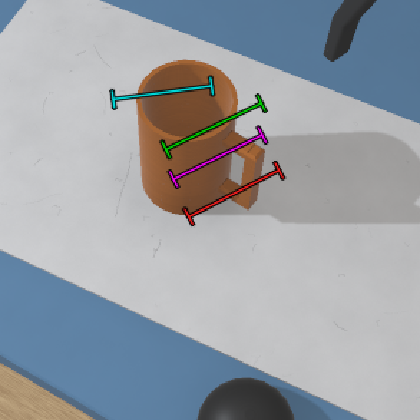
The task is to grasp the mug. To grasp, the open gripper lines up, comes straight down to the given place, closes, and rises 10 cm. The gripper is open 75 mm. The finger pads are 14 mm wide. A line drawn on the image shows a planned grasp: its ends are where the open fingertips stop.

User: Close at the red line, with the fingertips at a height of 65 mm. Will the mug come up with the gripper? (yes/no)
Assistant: no
